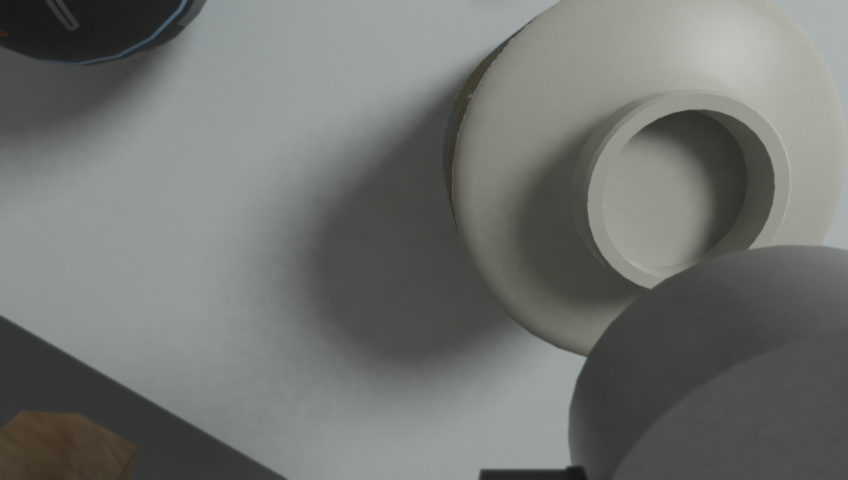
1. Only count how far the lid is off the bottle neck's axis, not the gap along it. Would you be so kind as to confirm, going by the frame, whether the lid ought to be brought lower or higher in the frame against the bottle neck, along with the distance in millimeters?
Higher, 18.0 mm
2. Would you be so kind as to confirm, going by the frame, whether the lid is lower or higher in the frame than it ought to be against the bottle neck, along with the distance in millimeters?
Lower, 18.0 mm
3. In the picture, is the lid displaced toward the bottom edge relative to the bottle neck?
Yes
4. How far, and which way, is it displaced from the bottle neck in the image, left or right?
9.7 mm left
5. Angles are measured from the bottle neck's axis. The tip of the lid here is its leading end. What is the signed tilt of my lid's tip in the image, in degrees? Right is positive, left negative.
10°
